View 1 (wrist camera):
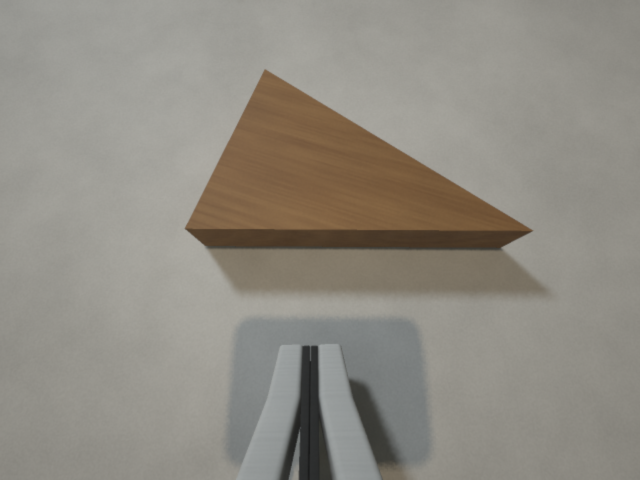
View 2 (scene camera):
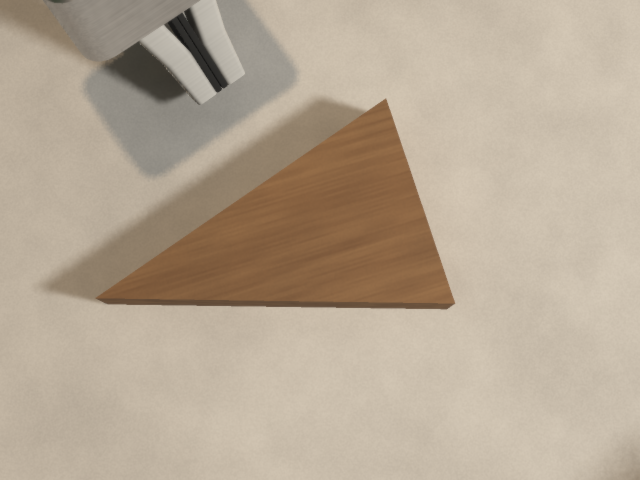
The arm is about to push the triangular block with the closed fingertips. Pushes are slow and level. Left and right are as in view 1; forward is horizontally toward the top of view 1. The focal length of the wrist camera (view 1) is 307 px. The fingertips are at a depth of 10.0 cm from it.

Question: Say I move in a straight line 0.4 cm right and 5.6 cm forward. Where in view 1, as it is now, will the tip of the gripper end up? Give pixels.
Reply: (322, 202)

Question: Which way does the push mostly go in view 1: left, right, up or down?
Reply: up

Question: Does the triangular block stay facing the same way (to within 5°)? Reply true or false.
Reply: true

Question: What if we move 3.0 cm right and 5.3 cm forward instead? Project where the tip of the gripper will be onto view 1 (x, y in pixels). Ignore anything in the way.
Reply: (389, 209)

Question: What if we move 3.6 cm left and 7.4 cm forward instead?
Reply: (223, 160)
